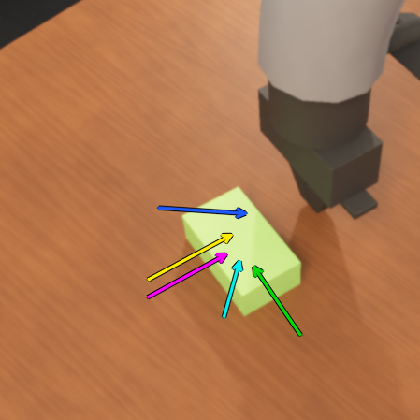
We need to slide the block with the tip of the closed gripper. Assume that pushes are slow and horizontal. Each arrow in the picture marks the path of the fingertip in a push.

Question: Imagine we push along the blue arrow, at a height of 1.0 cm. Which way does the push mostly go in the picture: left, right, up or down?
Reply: right

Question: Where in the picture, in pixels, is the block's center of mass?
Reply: (241, 249)

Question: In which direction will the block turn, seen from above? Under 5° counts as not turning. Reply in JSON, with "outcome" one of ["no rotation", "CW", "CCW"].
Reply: {"outcome": "CW"}
